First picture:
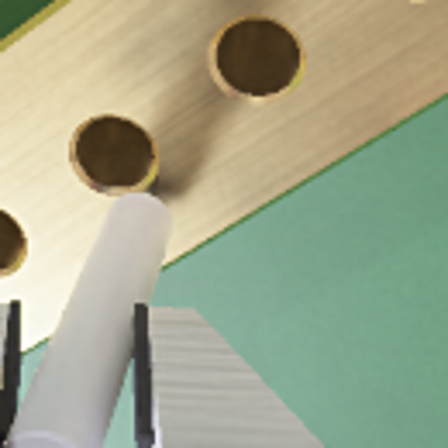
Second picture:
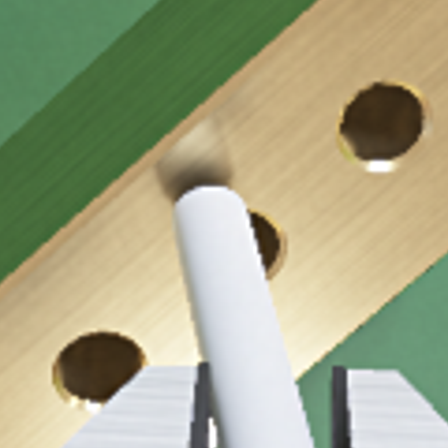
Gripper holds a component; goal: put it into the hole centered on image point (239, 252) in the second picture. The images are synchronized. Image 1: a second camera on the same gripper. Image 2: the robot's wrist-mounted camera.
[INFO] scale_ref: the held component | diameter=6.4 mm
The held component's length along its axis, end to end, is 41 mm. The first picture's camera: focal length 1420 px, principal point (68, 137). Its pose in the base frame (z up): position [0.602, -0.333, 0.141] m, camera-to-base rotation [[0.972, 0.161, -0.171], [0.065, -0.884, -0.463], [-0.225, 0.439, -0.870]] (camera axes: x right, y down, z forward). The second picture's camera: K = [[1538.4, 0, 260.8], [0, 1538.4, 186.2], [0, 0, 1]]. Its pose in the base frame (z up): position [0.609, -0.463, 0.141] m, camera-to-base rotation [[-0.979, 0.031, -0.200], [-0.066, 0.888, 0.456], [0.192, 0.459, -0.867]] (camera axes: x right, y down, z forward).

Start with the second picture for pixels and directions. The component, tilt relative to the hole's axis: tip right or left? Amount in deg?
3 deg right
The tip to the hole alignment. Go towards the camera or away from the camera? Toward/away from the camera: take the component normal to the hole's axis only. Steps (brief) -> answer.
The second picture: tip at (208, 215), hole at (239, 252)
The first picture: tip at (139, 222), hole at (113, 156)
Let g be the gap along the axis, d the offset away from the second picture's camera, and s the offset to the right in the second picture
s ≈ -1.5 mm
In the second picture it looks -3.7 mm out along the axis: 0.53 g + 0.85 d + 0.01 s = -3.7
In the first picture it looks 4.7 mm out along the axis: 0.49 g - 0.7 d + 0.51 s = 4.7
Solving: g = 2.6 mm, d = -6.0 mm
Answer: away
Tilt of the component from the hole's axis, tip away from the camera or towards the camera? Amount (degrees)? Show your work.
If it were straight, the component would be seen about 30° from end-on
It's seen about 35° from end-on
Its back end leans 35 - 30 = 5° away from the camera, so its tip points towards the camera
Answer: 5 deg towards
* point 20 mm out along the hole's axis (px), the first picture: (64, 266)
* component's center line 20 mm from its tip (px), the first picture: (101, 323)
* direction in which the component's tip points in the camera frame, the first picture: [0.20, -0.35, 0.91]
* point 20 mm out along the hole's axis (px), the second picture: (286, 381)
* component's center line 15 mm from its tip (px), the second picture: (235, 326)
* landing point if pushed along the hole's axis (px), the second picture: (203, 201)
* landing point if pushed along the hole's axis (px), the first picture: (144, 209)
